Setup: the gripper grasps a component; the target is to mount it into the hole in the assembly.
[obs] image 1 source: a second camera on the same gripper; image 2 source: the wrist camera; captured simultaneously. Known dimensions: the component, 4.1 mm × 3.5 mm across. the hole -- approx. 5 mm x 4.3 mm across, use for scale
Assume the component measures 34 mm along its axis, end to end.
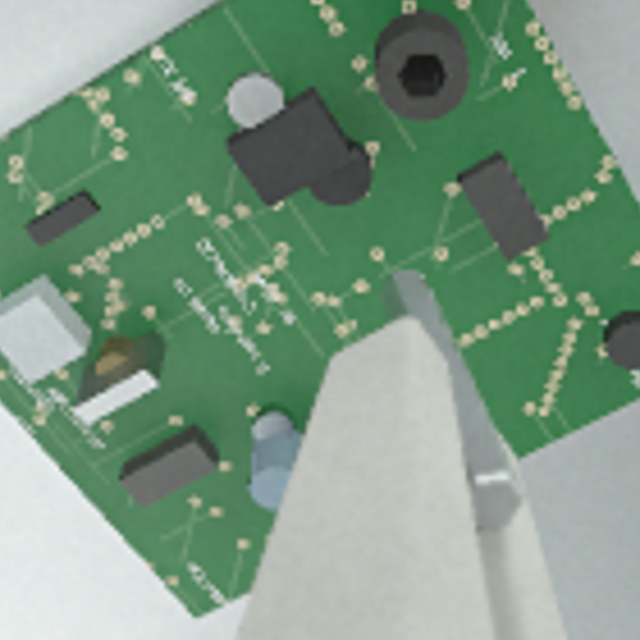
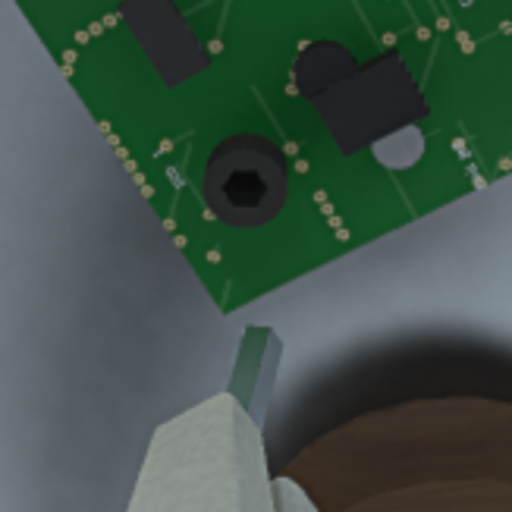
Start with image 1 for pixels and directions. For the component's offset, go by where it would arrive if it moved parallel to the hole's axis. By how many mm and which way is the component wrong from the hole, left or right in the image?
3.1 mm left
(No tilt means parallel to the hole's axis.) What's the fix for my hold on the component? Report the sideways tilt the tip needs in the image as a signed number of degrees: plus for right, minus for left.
7°
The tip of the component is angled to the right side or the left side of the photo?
It is angled to the left side.
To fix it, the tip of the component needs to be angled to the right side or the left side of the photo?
It needs to be angled to the right side.
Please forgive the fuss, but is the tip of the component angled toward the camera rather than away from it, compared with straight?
No
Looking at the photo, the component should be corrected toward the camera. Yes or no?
Yes
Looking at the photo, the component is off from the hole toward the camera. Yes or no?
No
